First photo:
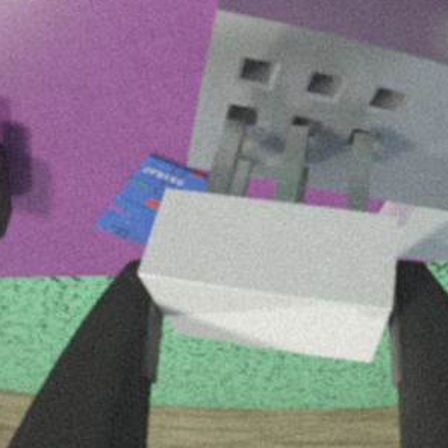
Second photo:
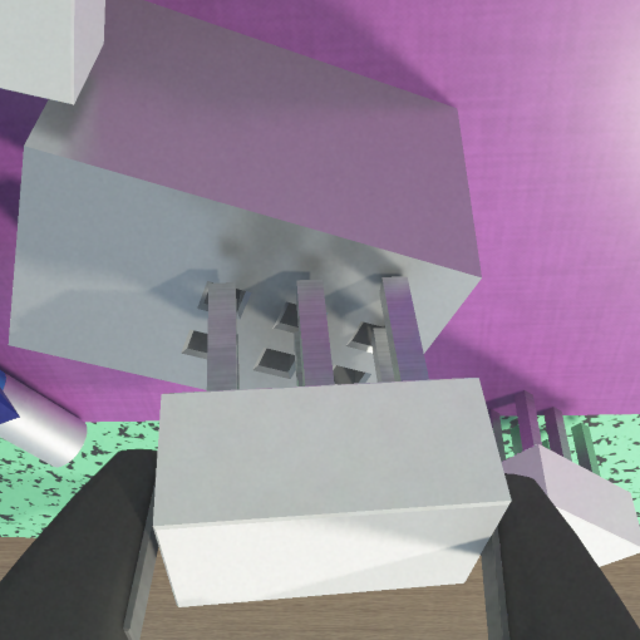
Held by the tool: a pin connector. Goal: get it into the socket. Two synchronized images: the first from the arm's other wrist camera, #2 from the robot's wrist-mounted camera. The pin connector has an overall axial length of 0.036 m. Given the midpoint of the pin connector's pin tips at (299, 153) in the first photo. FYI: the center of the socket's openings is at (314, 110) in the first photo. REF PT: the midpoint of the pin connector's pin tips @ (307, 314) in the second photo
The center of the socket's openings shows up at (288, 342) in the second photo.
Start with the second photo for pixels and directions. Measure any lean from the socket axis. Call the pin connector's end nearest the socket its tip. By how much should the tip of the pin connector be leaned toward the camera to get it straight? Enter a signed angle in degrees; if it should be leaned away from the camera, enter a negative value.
-2°
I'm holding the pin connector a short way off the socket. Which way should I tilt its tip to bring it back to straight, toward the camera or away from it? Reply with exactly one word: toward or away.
away
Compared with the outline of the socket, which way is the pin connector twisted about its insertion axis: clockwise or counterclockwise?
It's twisted counterclockwise.
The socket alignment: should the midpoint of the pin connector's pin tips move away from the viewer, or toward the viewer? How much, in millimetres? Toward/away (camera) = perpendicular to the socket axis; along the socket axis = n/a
Away, 10.1 mm
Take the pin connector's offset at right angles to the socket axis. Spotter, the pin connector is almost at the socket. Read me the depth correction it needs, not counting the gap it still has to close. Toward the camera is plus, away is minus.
-10.1 mm
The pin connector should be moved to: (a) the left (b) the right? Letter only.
a
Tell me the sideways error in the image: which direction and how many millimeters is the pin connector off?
Right, 2.5 mm
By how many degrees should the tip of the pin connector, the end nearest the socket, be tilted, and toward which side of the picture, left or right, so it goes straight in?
8° to the right
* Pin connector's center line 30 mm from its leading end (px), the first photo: (272, 293)
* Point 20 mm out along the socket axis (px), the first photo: (313, 203)
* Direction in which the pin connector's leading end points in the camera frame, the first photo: [0.14, -0.84, 0.53]
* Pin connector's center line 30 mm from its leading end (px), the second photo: (325, 512)
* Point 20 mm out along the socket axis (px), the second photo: (277, 456)
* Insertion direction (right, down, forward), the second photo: [0.03, -0.72, 0.69]
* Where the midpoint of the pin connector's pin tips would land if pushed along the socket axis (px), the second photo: (308, 302)
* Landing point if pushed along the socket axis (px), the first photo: (300, 143)
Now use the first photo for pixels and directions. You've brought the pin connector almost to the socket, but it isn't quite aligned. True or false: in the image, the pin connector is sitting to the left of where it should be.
True
